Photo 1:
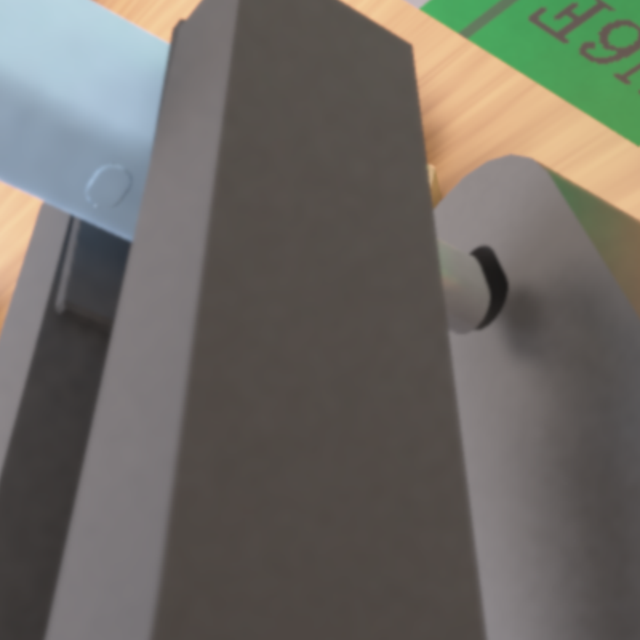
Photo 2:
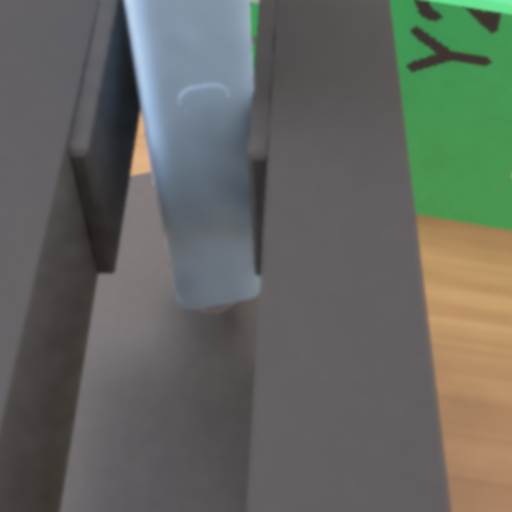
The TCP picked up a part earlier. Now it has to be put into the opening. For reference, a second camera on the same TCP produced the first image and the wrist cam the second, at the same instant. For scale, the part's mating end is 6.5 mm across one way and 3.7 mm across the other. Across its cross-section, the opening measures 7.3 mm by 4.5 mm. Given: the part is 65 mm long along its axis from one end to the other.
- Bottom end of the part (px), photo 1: [467, 296]
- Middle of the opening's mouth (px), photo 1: [480, 287]
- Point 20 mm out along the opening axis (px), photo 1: [227, 164]
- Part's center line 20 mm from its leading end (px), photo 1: [199, 161]
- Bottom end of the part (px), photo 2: [210, 280]
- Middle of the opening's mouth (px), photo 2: [200, 269]
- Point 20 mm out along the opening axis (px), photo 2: [180, 89]
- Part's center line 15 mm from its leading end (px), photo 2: [195, 141]
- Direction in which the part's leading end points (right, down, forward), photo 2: [-0.06, 0.64, 0.77]
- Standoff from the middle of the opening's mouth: 2.4 mm
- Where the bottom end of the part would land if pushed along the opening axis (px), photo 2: [212, 298]
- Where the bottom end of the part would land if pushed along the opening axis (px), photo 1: [494, 309]
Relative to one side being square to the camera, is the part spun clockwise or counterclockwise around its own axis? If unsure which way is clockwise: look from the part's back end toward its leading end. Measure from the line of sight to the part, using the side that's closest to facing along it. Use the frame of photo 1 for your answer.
Clockwise
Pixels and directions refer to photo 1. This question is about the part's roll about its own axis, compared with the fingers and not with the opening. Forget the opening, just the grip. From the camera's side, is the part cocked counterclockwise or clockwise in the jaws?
counterclockwise
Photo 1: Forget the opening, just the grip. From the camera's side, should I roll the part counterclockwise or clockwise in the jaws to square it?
clockwise
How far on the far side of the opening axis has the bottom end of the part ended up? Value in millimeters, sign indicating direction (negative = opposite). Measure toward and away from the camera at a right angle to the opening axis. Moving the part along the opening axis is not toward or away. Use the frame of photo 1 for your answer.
-2.7
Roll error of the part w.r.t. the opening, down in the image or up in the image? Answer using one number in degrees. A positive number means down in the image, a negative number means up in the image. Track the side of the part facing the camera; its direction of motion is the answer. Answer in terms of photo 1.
3
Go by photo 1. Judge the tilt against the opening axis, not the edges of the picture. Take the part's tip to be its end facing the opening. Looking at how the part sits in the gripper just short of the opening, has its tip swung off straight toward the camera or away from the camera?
Its tip has swung 2° toward the camera.
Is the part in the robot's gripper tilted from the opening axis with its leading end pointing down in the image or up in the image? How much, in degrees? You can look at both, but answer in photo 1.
1 degree down
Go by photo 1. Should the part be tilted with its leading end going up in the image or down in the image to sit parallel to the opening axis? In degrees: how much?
1 degree up
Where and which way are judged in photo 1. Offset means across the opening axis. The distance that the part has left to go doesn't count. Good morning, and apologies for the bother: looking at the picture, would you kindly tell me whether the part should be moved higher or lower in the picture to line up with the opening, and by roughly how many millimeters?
Higher, by 0.9 mm
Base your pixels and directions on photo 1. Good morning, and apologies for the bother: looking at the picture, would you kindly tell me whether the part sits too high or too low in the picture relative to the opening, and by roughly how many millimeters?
Too low, by 0.9 mm
